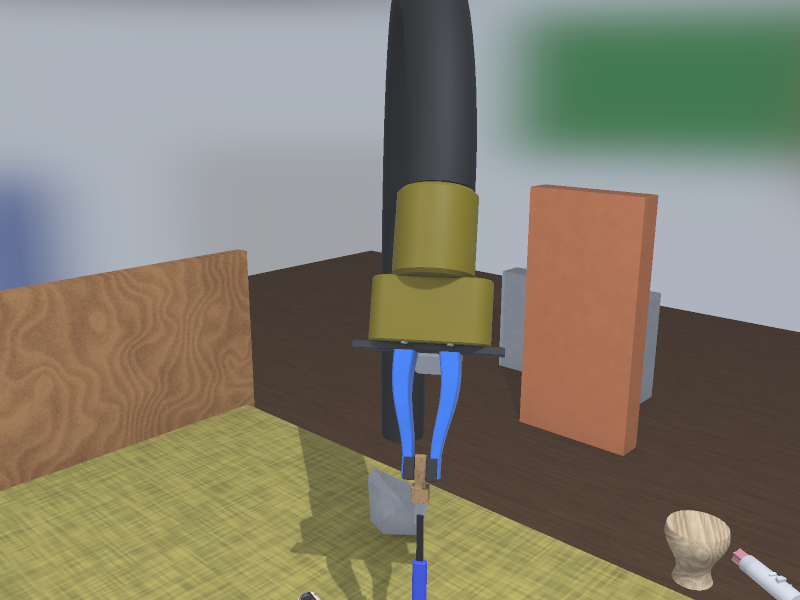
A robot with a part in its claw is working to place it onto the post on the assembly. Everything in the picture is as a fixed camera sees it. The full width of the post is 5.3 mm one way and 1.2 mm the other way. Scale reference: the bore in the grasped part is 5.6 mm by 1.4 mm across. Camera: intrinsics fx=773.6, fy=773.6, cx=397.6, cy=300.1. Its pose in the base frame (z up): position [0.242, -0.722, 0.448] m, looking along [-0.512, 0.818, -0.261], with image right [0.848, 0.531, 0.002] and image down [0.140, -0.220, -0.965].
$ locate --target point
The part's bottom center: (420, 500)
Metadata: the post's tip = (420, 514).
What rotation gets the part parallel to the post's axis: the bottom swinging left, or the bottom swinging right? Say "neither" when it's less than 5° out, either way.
neither
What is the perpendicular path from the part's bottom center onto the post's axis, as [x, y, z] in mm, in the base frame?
[0.0, -0.1, 0.0]
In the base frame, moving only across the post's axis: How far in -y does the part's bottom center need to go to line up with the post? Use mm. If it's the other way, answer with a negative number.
0
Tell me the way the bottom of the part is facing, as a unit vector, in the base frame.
[0.00, 0.00, -1.00]
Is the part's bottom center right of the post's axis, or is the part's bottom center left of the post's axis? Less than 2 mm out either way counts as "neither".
neither
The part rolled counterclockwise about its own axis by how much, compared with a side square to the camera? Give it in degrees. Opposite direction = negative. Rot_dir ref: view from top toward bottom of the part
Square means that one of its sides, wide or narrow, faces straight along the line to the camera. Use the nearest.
-7
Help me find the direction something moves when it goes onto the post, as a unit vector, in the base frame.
[0.00, 0.00, -1.00]
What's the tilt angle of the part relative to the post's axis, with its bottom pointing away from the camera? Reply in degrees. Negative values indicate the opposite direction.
0
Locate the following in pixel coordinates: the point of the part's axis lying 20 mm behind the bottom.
(420, 476)
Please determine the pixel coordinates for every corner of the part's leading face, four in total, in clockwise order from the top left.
(412, 497), (429, 498), (428, 504), (410, 502)
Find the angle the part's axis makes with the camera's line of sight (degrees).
60°
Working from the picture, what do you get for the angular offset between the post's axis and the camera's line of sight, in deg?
59°
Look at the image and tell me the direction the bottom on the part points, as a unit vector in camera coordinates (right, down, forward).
[0.00, 0.97, 0.26]
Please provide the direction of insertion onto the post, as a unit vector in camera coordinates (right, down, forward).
[0.00, 0.97, 0.26]
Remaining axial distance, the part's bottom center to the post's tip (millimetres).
12 mm
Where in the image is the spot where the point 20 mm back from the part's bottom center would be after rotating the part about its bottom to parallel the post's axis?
(420, 476)
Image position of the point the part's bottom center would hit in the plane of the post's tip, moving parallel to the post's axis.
(420, 514)
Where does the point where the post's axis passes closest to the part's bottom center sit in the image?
(420, 500)
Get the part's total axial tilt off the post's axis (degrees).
0°
